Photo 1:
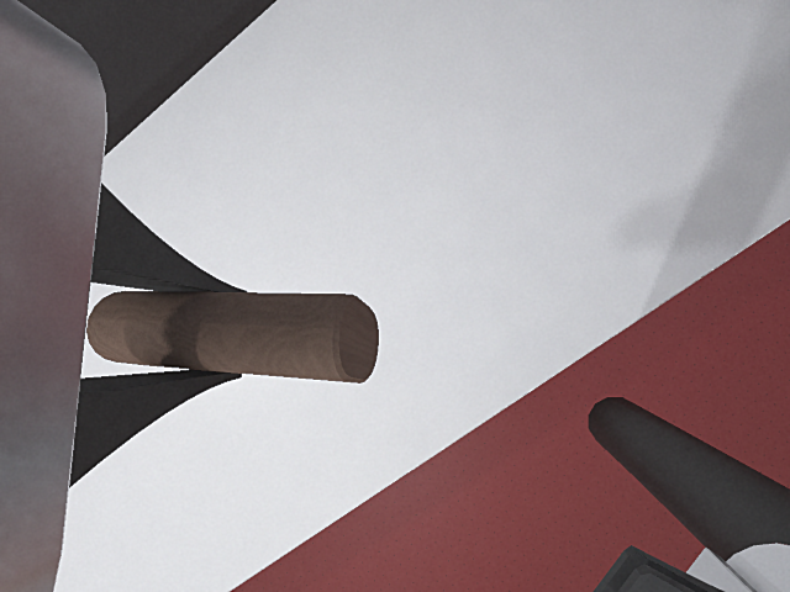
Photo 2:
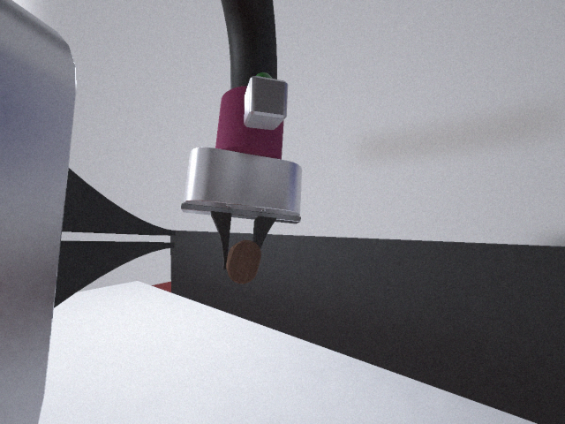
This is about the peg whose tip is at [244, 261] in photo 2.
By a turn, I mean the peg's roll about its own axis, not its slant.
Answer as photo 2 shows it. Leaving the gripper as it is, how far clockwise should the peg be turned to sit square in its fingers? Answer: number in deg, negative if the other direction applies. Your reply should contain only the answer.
-10

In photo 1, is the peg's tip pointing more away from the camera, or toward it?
toward

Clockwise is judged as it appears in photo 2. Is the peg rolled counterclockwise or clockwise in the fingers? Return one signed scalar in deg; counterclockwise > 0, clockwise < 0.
-10
